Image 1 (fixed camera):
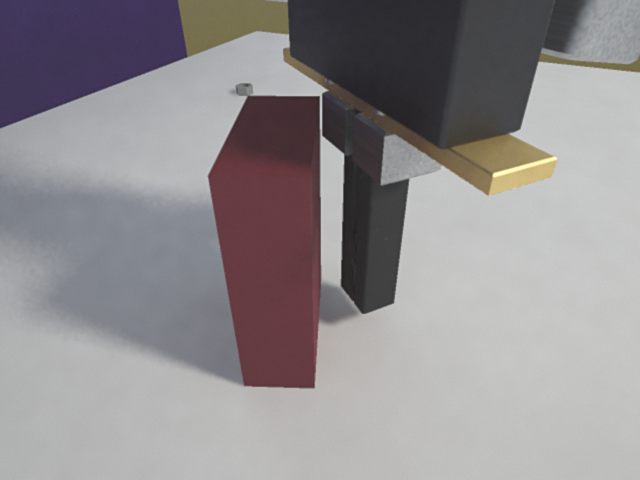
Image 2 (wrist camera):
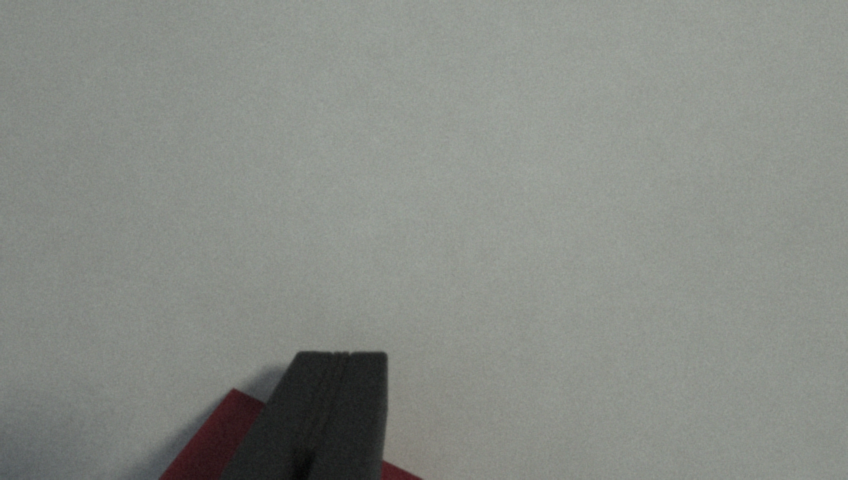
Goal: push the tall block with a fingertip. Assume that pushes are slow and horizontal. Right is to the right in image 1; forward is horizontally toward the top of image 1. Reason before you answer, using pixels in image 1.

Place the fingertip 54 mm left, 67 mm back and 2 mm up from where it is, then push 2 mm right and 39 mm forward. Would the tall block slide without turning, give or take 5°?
Center of mass: (281, 243)
Path: (227, 422) to (246, 335)
Looking along the push, its line passes 14 mm left of the center of mass.
Pushing on the left turns it clockwise.
Answer: No
